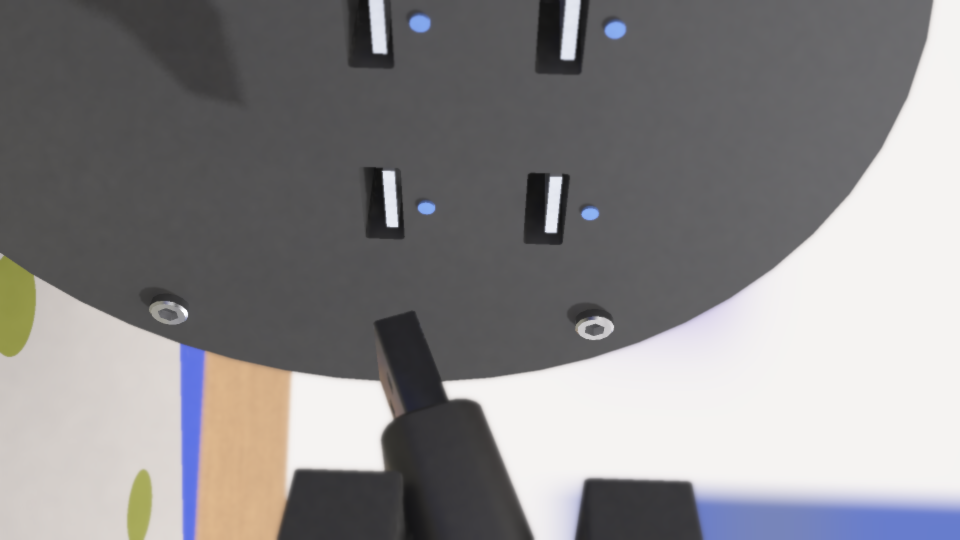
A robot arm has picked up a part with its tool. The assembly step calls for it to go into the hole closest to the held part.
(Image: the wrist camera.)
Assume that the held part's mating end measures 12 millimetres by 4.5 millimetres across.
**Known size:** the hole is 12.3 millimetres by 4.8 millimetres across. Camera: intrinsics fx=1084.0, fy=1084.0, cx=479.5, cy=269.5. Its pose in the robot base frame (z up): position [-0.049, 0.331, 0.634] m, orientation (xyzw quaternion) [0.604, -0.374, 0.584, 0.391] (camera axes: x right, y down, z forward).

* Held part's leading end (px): (396, 346)
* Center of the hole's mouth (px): (382, 204)
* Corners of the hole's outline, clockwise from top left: (358, 166), (400, 168), (404, 239), (365, 238)
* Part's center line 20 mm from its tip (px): (456, 512)
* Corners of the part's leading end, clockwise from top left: (372, 320), (414, 308), (418, 370), (379, 382)
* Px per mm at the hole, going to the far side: 5.7
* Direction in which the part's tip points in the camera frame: [-0.33, -0.75, 0.57]
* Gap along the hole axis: 0.0203 m
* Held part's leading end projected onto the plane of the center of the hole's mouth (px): (410, 206)
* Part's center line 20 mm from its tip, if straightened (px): (378, 519)
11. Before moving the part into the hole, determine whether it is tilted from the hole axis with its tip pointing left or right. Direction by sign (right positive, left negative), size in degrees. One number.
-21.5
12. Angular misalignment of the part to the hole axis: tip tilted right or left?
Left
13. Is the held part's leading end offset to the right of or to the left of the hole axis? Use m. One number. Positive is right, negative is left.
0.0034
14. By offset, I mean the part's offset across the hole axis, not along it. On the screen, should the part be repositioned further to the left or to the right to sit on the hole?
It should be repositioned further to the left.
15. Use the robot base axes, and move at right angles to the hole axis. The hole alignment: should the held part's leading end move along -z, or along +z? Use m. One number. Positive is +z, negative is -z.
-0.0034
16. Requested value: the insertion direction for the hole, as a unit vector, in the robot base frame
[0.97, -0.26, 0.00]
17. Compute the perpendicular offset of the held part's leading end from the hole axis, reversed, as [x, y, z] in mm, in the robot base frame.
[0.1, 0.2, -3.4]
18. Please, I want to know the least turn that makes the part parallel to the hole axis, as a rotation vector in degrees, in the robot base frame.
[-6, -21, -2]
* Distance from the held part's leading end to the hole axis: 0.0034 m
